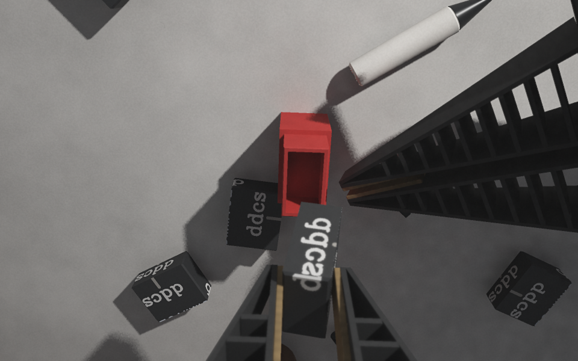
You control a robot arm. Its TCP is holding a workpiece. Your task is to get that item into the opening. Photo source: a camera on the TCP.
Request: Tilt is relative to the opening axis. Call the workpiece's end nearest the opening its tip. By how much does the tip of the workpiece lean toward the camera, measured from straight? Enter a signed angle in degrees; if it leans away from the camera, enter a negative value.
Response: 11°

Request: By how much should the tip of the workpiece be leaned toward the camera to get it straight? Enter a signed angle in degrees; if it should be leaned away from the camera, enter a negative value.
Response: -11°

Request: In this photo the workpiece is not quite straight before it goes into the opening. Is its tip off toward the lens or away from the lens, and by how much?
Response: Toward the lens, 11°

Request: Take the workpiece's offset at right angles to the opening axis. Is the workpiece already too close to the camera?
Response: No

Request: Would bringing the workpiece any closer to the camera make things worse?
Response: No

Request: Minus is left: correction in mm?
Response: -4 mm

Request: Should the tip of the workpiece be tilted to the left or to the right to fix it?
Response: The tip should be tilted to the left.

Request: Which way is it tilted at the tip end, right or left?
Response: right
